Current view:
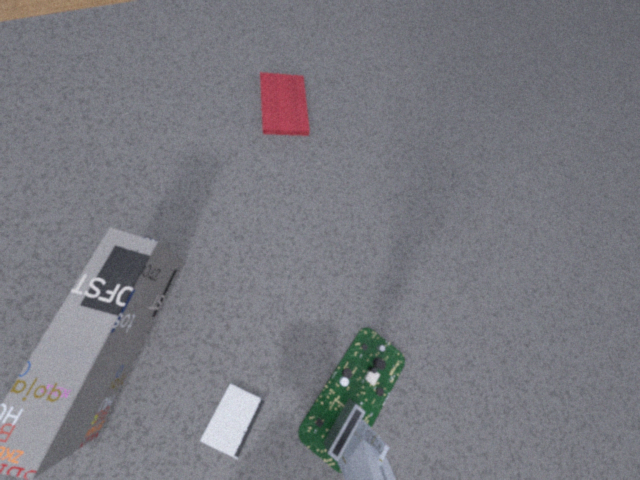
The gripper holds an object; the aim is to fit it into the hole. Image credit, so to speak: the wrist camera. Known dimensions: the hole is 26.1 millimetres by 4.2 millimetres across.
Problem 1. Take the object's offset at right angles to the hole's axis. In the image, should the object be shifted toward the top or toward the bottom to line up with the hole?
Toward the top
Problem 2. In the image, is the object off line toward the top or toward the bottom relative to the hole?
Toward the bottom
